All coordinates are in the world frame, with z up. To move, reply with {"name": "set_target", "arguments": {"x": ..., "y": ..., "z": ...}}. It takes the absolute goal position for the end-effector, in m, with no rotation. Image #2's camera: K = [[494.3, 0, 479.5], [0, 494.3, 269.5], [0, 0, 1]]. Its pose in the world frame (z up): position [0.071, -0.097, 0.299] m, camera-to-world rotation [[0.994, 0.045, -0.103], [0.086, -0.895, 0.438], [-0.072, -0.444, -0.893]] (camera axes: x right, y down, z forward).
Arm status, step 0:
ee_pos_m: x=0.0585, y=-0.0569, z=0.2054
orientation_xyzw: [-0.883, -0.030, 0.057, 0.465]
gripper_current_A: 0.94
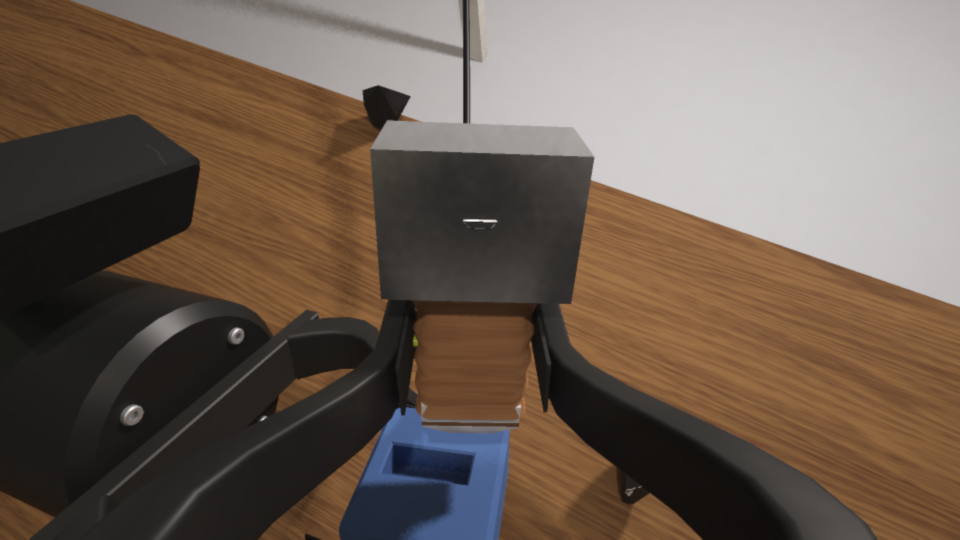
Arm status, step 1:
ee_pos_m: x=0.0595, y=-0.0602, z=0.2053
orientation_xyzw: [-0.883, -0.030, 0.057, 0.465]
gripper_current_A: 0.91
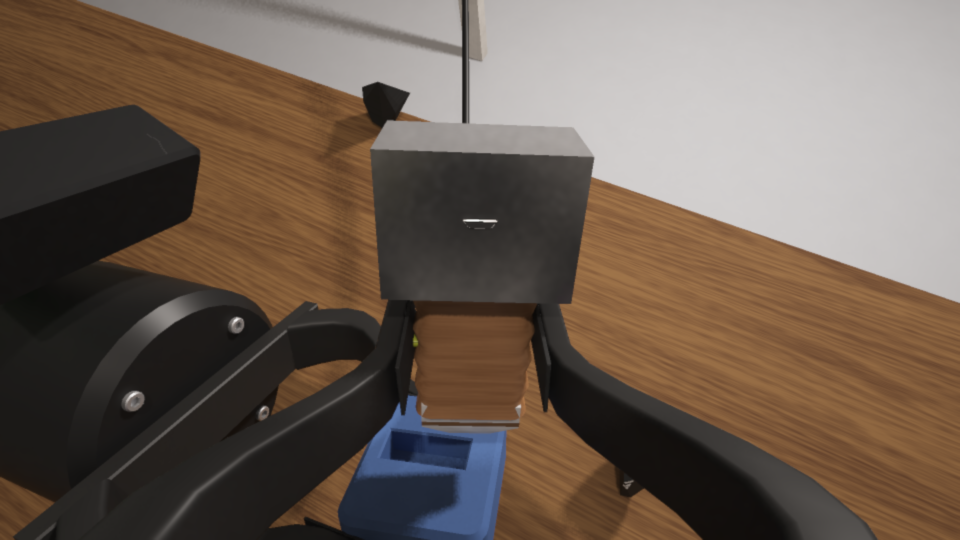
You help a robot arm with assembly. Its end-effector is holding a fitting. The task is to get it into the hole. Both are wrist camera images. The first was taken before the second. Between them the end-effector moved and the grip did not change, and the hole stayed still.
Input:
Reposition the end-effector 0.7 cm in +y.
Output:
{"name": "set_target", "arguments": {"x": 0.0595, "y": -0.0532, "z": 0.2053}}
